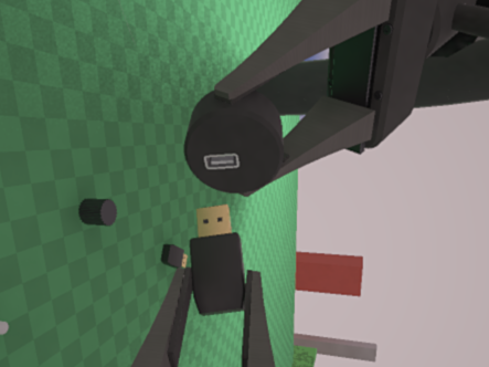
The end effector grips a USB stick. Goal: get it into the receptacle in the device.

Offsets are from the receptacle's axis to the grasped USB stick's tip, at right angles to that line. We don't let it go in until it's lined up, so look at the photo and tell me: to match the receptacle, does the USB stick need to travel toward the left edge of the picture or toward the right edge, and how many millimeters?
Toward the right edge, 1 mm
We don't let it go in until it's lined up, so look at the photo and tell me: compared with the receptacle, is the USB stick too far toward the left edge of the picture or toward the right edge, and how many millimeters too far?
Toward the left edge, 1 mm
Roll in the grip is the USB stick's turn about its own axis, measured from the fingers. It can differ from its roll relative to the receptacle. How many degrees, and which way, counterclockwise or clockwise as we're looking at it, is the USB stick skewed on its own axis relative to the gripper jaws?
6 degrees counterclockwise
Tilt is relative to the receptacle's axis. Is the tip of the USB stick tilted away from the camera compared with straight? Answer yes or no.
no
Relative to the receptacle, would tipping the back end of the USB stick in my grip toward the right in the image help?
No
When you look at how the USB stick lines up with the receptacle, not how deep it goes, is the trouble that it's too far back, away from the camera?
Yes
